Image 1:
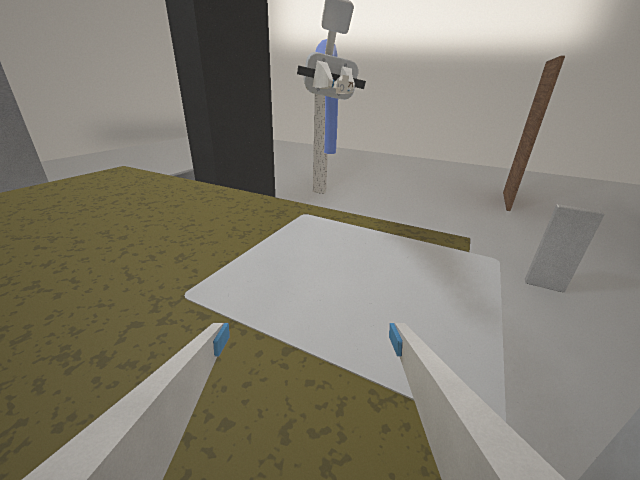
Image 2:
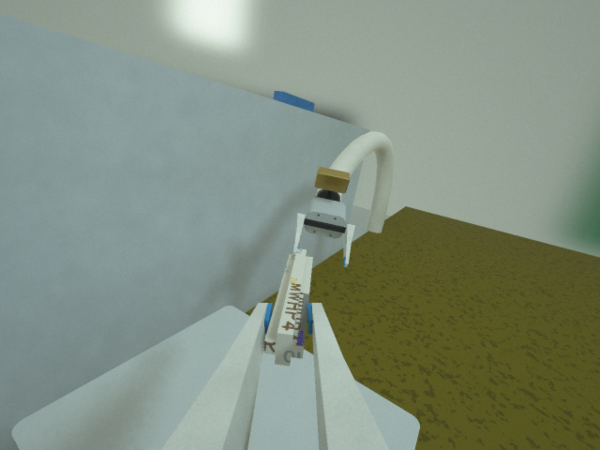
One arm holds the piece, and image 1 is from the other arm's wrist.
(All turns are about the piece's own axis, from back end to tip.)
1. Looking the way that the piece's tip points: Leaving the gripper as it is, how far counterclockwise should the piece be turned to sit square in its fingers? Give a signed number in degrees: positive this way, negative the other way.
5
